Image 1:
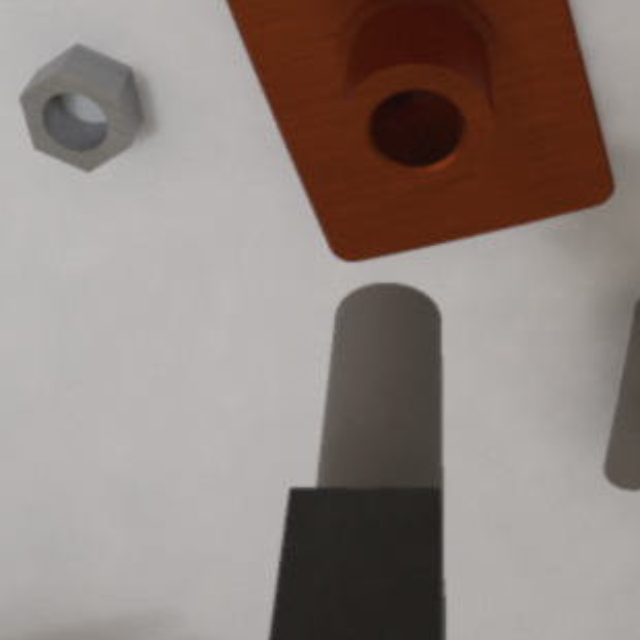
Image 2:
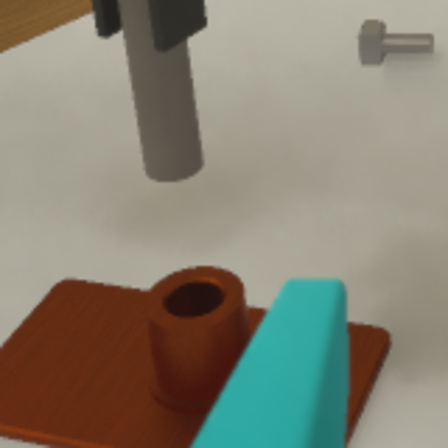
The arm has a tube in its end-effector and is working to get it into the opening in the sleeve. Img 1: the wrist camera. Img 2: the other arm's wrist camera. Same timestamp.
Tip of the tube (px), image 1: (388, 321)
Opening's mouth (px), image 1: (416, 132)
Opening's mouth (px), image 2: (194, 296)
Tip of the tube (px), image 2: (174, 166)
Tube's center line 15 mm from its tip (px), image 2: (165, 107)
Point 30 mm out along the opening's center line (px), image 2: (178, 191)
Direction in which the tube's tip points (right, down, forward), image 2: [0.06, 0.92, 0.38]
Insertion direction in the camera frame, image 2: [0.06, 0.92, 0.38]
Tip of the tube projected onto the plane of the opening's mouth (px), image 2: (195, 308)
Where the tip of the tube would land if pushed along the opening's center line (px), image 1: (396, 148)

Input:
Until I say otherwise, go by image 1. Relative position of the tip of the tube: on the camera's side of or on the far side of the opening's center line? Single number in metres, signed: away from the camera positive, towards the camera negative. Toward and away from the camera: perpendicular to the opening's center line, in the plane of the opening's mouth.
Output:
0.003

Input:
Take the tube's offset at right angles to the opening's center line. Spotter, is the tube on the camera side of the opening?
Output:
No

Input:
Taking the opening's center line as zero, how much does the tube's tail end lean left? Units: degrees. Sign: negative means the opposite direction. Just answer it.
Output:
0

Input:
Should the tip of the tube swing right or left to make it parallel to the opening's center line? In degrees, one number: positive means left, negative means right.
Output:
0

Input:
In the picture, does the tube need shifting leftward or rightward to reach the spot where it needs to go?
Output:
It needs shifting rightward.
